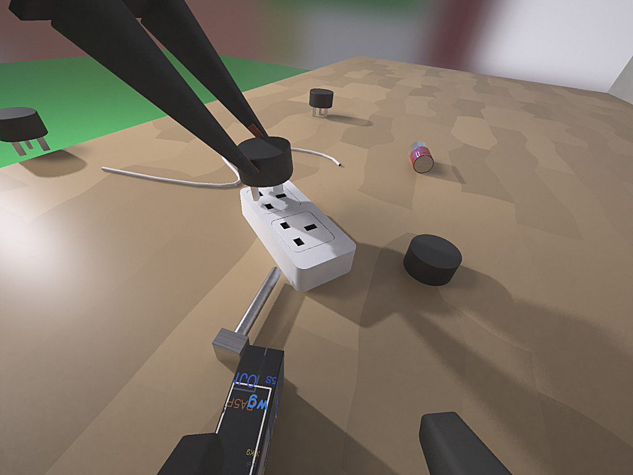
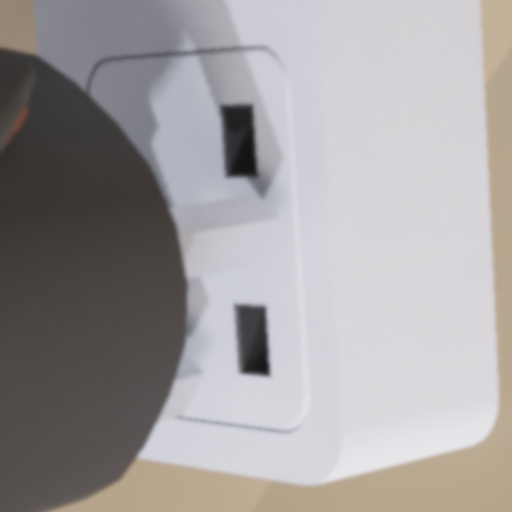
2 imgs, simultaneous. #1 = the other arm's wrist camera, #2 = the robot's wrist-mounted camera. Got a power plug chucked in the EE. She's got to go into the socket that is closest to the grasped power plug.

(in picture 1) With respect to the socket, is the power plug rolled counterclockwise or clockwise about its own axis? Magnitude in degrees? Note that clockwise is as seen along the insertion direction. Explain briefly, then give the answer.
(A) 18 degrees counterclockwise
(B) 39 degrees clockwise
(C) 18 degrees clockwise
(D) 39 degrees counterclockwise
Across its leading end, its midline runs from (258, 192) to (283, 193)
Matched to the socket, that would run from (258, 197) to (282, 188)
So it's rolled about 39° clockwise
Answer: B
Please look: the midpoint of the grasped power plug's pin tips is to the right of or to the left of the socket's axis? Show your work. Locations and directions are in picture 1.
Leading end at (270, 192), socket at (273, 197)
Gap along the axis ≈ 5.0 mm
Pushed straight in, it lands at (270, 197)
Its miss has a component of 2.9 px left
Scale that way ≈ 1.12 px/mm
Offset = 2.9 / 1.12 = 2.6 mm
Answer: Left
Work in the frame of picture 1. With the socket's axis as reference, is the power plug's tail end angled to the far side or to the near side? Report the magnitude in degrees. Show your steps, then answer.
If it were straight, the power plug would be seen about 59° from end-on
It's seen about 59° from end-on
Its tail end leans 59 - 59 = 0°
Answer: 0 degrees
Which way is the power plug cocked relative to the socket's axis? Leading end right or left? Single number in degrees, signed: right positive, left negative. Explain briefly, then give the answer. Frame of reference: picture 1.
Leading end at (270, 192)
30 mm back along its center line: (264, 161)
If it were straight, that would be at (269, 161)
The difference has a component of 5.0 px left
At about 1.24 px/mm, that's 5.0 / 1.24 = 4.0 mm
Its tail end leans asin(4.0 / 30) = 8° that way, so its leading end points right
Answer: 8
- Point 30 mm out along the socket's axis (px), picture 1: (273, 166)
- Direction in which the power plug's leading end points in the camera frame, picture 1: [0.05, 0.75, 0.66]
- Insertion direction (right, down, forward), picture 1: [-0.08, 0.76, 0.64]
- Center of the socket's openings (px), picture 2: (192, 240)
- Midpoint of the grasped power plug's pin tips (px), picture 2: (168, 253)
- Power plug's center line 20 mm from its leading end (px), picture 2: (16, 280)
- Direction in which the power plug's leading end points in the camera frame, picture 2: [0.50, -0.18, 0.85]
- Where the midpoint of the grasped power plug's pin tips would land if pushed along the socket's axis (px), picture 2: (205, 249)
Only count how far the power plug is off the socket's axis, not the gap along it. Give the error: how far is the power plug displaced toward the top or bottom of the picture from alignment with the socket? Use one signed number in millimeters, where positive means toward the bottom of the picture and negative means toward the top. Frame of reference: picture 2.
+1.2 mm
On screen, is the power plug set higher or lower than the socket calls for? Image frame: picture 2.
lower
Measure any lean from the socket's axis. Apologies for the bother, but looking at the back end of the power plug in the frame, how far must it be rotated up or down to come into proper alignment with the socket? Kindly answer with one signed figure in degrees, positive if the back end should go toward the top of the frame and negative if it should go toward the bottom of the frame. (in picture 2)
+4°
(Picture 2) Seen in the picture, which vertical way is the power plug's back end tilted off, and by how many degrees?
Down, 4°
